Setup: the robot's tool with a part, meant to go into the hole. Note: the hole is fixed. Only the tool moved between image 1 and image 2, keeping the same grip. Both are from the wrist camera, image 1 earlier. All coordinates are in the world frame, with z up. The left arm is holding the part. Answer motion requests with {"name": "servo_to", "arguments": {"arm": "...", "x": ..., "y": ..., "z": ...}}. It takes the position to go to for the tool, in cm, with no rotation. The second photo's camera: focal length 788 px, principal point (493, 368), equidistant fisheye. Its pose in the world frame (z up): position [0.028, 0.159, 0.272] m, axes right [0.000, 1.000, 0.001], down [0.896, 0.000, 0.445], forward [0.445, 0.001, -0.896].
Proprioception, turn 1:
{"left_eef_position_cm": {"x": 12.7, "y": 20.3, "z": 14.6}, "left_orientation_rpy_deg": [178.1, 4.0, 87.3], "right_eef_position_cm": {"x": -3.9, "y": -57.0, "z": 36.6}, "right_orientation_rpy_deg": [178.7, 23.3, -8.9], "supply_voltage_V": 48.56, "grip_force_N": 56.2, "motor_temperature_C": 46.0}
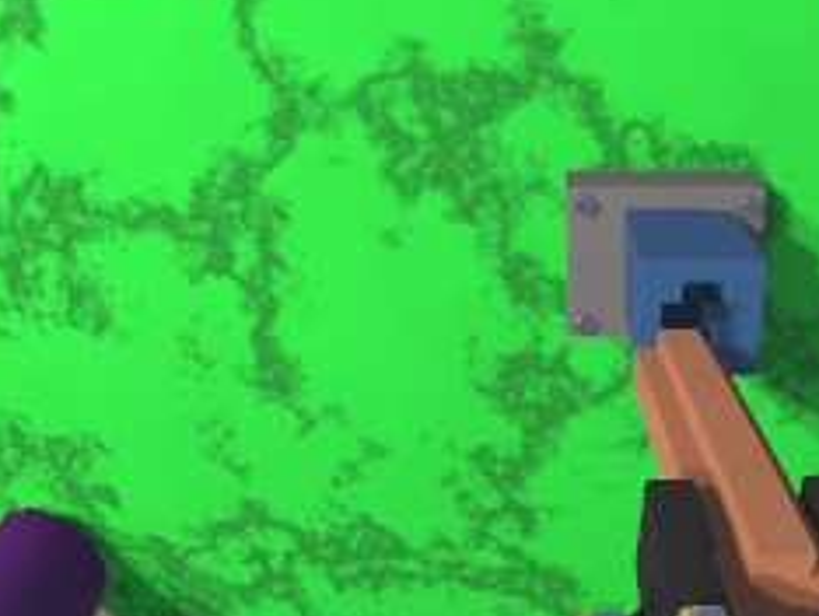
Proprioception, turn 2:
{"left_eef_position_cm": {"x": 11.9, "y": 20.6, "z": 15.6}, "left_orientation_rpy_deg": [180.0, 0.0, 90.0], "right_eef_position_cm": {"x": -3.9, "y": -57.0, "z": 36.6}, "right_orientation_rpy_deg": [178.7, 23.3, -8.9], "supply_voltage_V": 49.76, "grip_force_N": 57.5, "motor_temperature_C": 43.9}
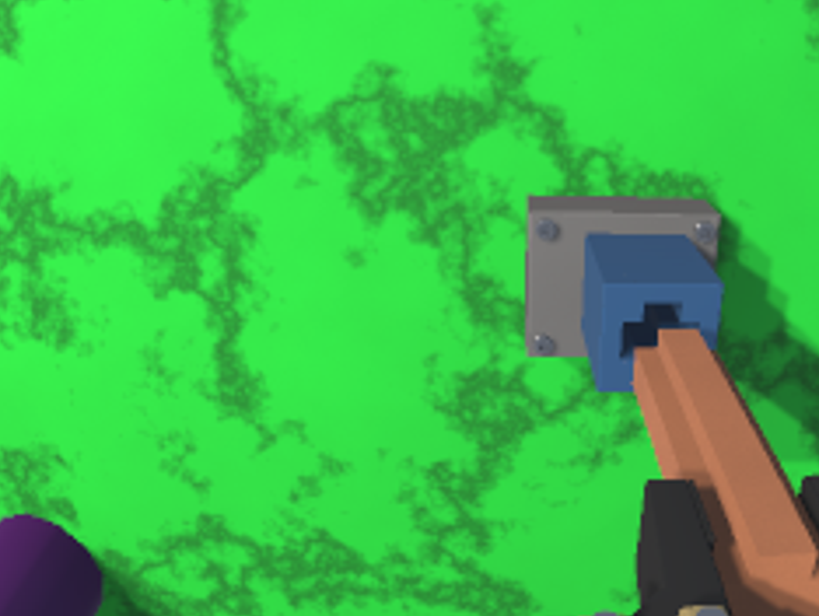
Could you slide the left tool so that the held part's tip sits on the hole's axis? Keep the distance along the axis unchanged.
{"name": "servo_to", "arguments": {"arm": "left", "x": 11.9, "y": 20.6, "z": 15.6}}
